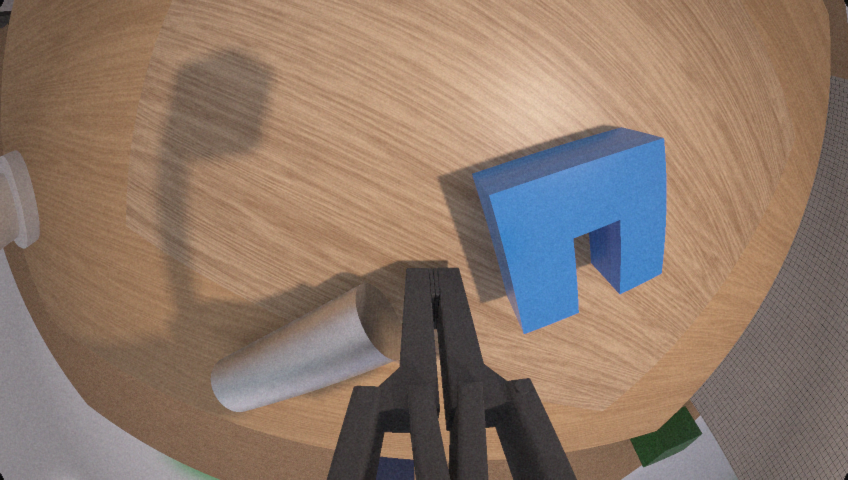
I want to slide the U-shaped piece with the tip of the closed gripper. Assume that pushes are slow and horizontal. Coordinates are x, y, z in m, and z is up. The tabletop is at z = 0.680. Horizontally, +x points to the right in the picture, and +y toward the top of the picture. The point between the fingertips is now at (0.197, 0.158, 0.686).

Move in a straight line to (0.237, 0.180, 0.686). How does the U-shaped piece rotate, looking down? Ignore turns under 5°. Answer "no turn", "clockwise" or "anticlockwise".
no turn

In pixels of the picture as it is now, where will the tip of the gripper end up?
(529, 238)

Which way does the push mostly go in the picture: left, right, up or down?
right

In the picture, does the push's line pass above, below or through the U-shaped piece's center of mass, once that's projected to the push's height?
Through it
